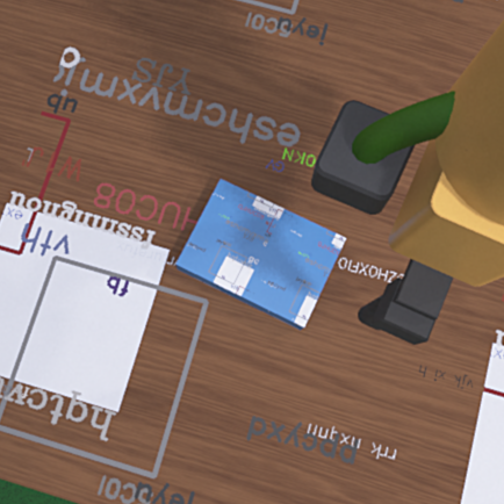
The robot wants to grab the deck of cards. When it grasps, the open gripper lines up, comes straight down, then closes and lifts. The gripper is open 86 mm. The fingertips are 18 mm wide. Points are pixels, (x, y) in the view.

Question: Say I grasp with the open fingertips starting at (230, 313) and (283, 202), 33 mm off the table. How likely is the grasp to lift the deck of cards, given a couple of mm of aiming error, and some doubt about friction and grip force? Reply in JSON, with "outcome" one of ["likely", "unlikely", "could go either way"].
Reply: {"outcome": "unlikely"}
